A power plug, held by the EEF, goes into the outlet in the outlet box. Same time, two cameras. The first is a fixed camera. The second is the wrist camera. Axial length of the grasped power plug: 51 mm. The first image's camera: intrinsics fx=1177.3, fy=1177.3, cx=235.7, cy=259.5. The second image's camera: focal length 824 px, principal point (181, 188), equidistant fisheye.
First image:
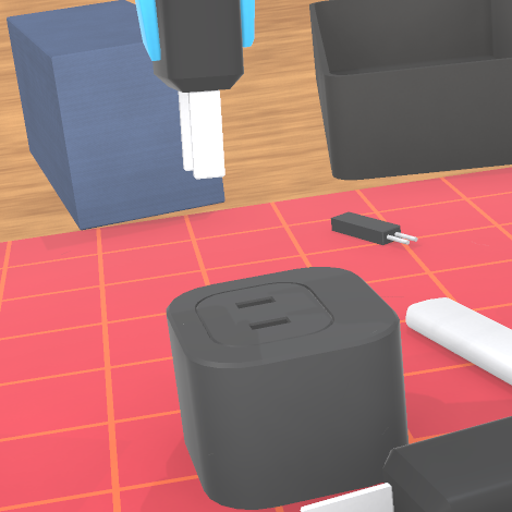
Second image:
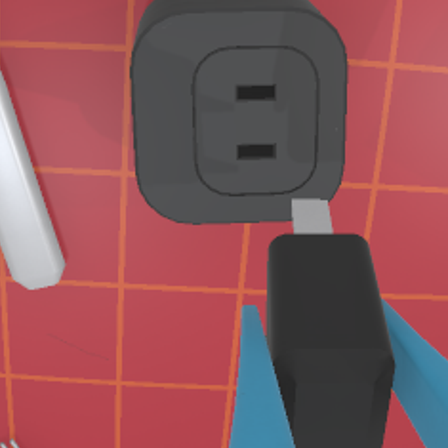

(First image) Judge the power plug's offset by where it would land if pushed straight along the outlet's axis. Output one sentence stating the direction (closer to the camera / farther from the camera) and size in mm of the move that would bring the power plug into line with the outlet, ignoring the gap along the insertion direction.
Move it 10.4 mm closer to the camera.

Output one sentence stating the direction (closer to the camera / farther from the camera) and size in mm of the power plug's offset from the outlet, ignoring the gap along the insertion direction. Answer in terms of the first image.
The power plug is 10.4 mm farther from the camera.

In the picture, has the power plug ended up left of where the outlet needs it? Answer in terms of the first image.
Yes

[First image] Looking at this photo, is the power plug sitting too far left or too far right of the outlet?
It's sitting too far left.

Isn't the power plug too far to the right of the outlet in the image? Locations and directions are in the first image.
No

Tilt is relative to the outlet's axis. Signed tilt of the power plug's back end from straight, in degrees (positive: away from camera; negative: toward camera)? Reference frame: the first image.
+7°

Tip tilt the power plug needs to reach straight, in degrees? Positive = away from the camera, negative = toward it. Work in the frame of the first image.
+7°

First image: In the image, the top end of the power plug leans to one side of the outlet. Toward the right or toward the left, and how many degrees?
Toward the right, 3°

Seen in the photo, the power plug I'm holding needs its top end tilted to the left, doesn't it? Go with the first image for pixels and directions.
Yes

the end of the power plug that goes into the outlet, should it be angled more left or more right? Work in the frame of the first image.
right
